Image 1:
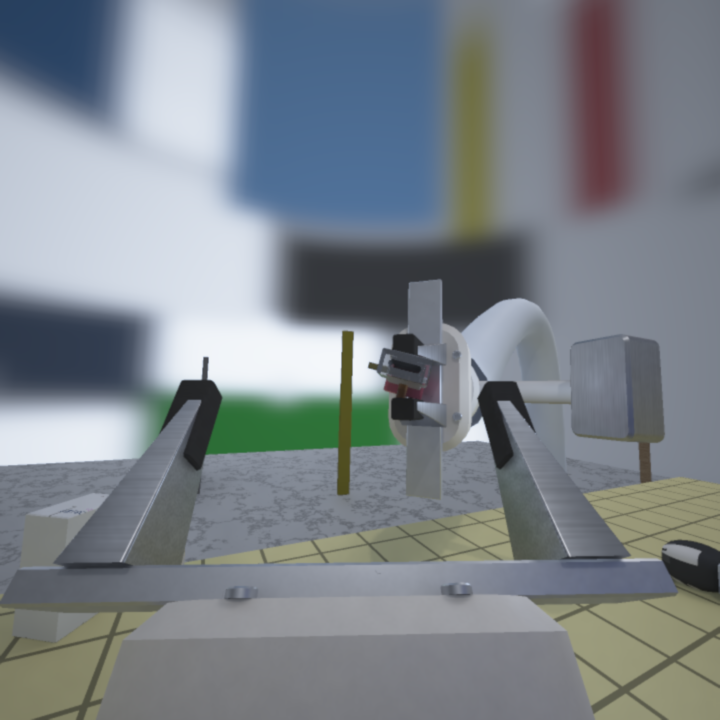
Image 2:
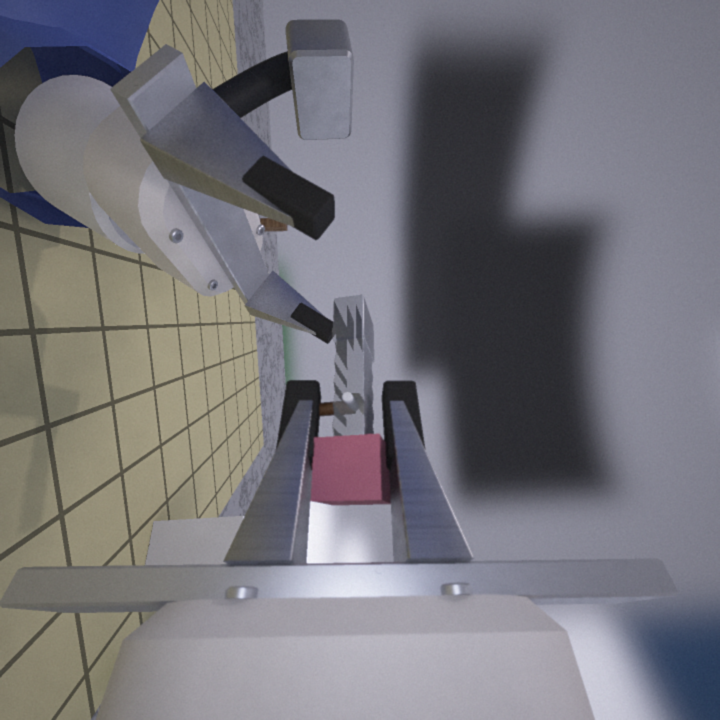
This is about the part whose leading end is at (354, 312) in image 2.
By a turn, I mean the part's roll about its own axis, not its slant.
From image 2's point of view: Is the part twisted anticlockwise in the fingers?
yes

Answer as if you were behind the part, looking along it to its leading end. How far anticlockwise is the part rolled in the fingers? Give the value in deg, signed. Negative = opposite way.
14
